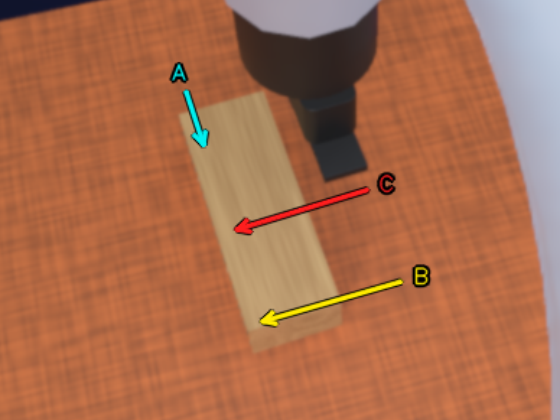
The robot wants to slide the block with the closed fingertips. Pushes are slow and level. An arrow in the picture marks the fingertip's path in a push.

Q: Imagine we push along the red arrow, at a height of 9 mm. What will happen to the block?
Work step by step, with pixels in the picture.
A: The push goes from (367, 190) to (237, 229).
In the picture, it goes mostly left.
The center of mass is at (258, 217). Projected to the push's height, it's at (259, 222).
The push's line passes through the center of mass.
Pushing left, through the center of mass, slides it with almost no turn.
Answer: It slides along with almost no turn.
